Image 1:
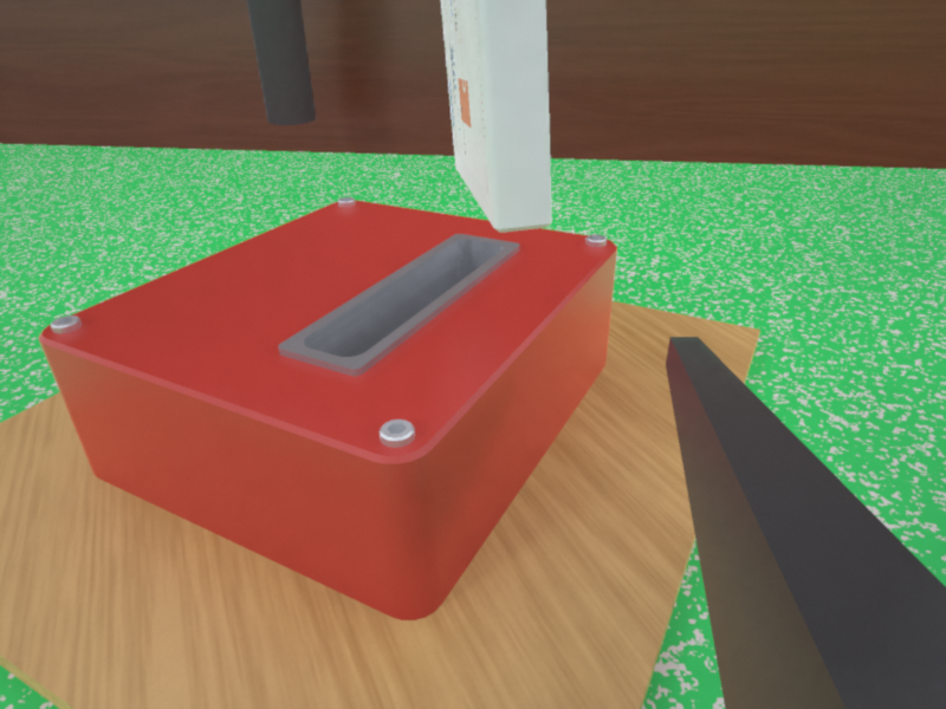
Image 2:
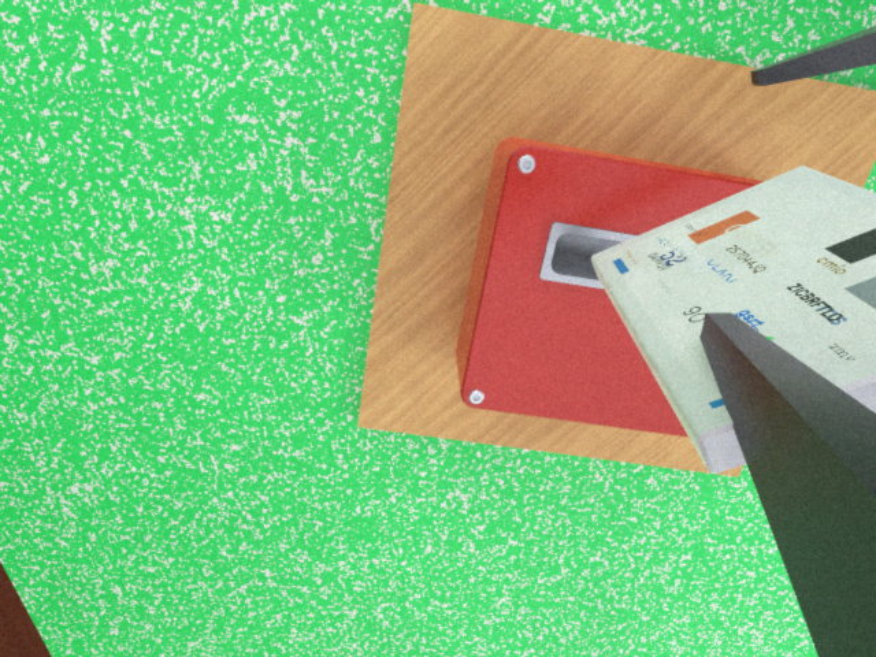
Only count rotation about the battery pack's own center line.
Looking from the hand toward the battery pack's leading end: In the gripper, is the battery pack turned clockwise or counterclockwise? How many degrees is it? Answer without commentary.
26° counterclockwise
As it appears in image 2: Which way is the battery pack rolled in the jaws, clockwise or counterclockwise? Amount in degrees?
26° counterclockwise
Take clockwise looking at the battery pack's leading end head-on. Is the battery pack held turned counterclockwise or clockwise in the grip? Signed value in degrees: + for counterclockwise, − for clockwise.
-26
